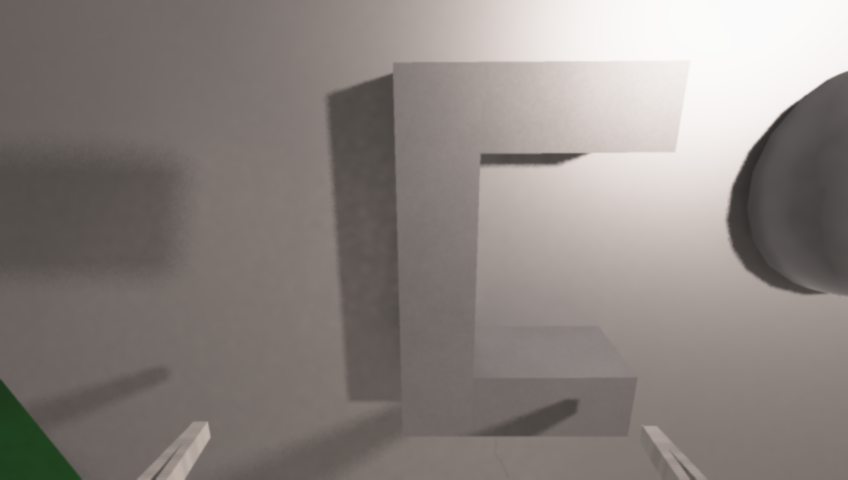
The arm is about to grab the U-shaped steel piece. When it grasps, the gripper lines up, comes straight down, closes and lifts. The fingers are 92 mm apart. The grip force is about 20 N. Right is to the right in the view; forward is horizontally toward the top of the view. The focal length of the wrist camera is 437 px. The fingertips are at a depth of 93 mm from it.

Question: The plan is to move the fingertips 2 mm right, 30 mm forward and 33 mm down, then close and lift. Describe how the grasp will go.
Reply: It's held firmly, and lifts cleanly.
